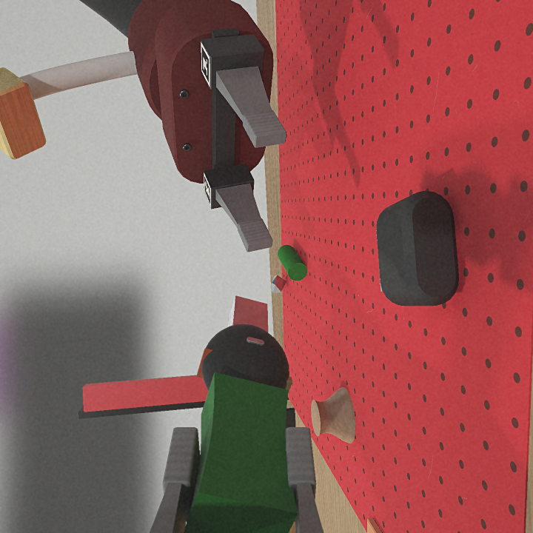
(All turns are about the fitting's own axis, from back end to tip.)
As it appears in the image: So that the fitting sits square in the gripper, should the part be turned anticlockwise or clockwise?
Anticlockwise
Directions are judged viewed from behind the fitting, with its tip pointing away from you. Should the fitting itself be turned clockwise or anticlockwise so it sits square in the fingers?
Anticlockwise
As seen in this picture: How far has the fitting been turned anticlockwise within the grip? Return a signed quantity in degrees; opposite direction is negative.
-17
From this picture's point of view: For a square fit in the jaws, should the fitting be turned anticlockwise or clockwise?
Anticlockwise
